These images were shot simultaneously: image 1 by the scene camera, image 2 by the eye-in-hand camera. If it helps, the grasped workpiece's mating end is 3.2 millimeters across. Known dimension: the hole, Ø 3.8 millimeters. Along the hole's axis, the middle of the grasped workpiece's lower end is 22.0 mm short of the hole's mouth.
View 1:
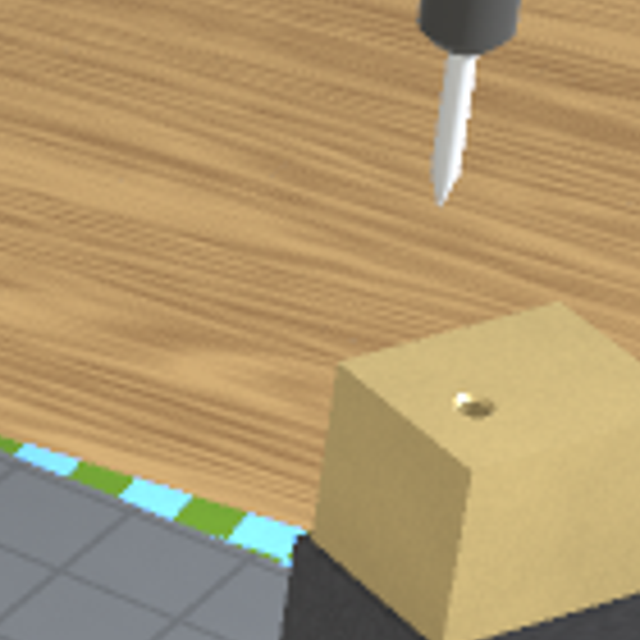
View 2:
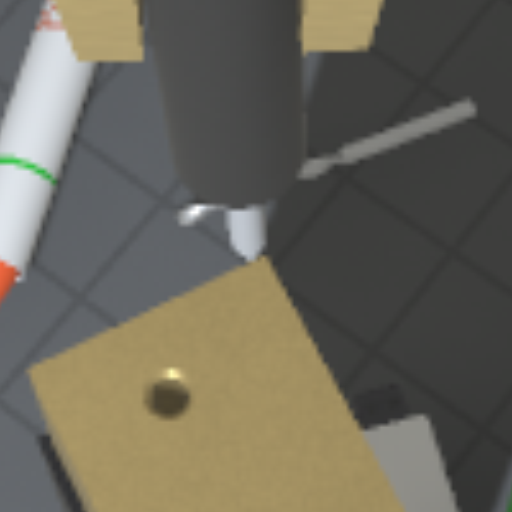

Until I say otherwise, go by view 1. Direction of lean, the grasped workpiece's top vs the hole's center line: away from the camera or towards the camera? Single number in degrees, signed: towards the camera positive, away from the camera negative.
1

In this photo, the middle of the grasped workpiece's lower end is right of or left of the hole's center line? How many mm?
left, 7.5 mm

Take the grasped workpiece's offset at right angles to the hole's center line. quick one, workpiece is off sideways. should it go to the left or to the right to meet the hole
to the right

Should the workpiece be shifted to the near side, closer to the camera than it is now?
Yes
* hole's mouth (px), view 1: x=474, y=406
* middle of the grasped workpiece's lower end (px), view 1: x=439, y=206
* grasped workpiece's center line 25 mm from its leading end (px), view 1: x=467, y=17
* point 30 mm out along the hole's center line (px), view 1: x=511, y=183
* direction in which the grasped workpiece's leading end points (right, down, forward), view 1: [0.03, 0.81, 0.59]
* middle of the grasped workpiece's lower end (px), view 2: x=250, y=258
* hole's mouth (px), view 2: x=168, y=394
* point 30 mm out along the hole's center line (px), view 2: x=148, y=286
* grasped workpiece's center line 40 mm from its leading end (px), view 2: x=229, y=55
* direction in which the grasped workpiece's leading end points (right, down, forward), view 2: [0.06, 0.42, 0.91]
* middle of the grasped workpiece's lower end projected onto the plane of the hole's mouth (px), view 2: x=256, y=339
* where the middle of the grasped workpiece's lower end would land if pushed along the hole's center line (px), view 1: x=414, y=366
